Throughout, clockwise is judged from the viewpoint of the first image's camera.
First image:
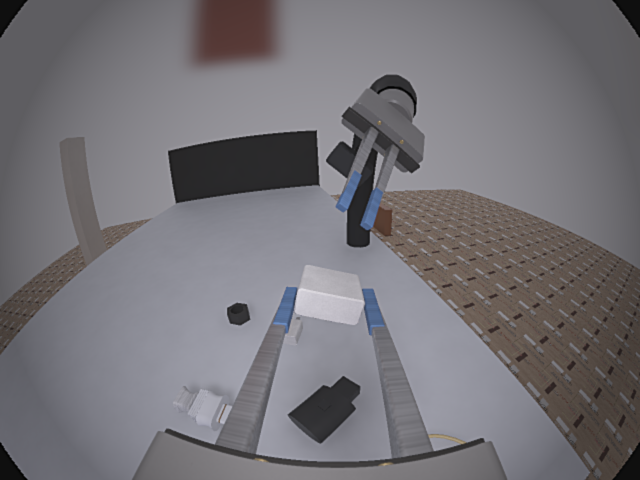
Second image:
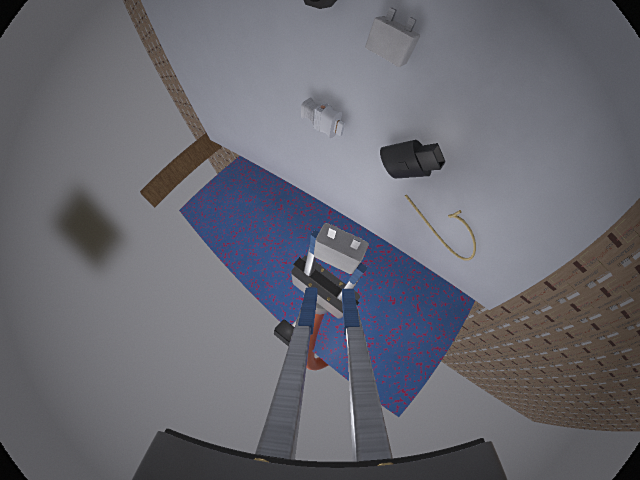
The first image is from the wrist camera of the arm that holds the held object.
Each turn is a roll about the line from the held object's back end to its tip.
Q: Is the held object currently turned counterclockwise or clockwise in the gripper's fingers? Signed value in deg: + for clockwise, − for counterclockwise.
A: 12
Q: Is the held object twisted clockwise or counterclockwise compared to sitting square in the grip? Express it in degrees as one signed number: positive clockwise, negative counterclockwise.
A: 12
